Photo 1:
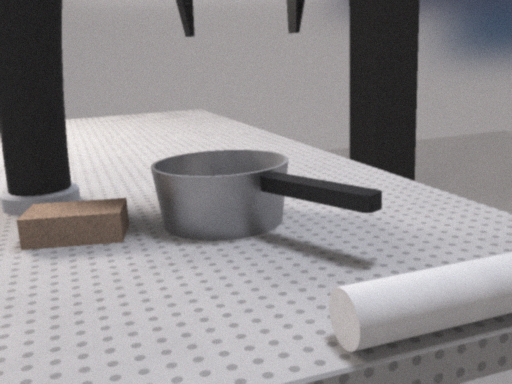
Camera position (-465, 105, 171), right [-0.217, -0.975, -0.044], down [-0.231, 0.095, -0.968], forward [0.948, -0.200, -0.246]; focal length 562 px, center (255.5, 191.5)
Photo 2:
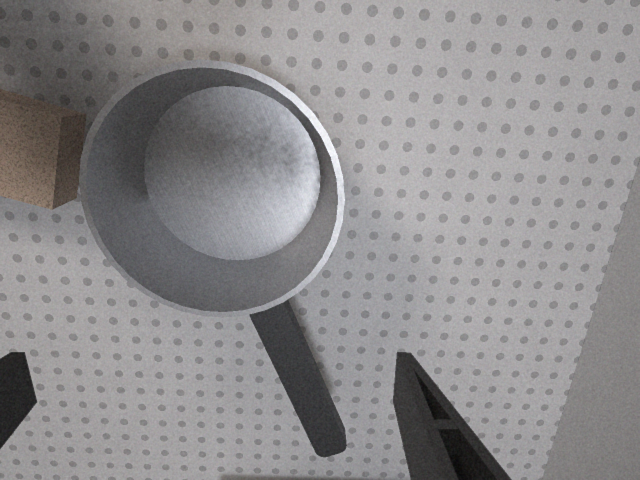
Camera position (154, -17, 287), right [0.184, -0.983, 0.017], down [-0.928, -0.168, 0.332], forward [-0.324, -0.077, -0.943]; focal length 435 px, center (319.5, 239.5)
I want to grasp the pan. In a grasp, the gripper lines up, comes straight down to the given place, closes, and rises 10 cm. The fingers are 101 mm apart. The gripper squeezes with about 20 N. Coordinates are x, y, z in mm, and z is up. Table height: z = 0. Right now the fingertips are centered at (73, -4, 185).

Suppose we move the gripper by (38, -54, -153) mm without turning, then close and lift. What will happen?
It's held firmly, and lifts cleanly.

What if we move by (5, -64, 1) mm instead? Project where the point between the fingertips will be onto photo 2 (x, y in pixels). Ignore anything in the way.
(440, 396)

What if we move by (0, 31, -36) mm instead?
(149, 300)

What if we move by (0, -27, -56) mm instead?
(311, 300)

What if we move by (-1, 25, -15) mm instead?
(143, 336)

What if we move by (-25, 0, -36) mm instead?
(227, 371)

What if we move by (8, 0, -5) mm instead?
(221, 342)

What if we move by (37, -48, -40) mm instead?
(388, 237)
